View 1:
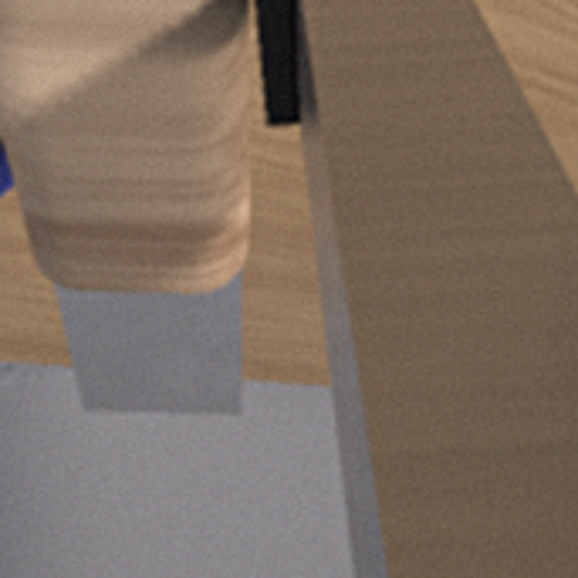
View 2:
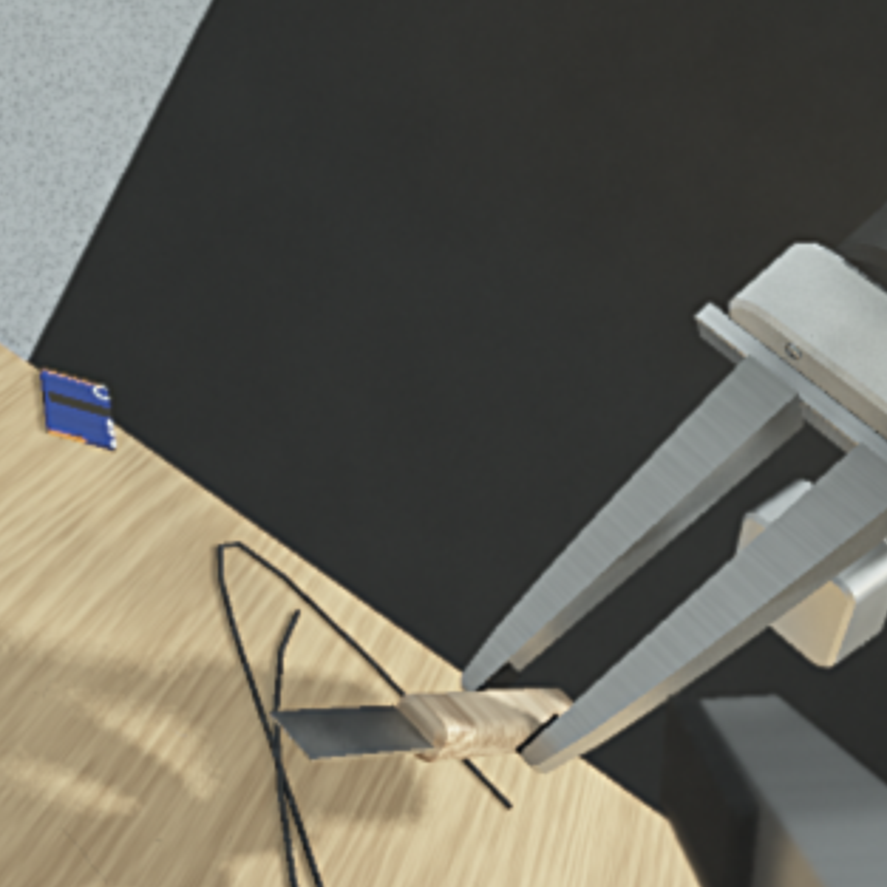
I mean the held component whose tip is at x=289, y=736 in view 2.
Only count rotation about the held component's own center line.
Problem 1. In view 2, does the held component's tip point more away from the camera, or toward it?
Toward

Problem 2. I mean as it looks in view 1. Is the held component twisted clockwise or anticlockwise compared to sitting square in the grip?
Clockwise

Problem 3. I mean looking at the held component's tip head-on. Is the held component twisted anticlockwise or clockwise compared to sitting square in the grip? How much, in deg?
Anticlockwise, 5°

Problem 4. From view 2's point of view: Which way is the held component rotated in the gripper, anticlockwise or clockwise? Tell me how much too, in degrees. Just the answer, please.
Anticlockwise, 5°

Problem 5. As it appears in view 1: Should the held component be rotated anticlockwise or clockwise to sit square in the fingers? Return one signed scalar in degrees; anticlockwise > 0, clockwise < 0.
+5

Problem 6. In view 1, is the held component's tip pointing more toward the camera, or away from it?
Away
